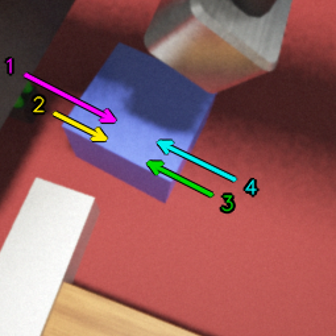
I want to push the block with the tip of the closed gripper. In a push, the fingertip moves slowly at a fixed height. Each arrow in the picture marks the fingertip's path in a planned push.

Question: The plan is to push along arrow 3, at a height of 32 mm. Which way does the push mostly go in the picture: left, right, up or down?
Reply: left

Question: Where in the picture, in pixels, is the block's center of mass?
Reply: [142, 124]

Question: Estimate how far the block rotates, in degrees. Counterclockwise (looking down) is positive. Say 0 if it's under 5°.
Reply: -26
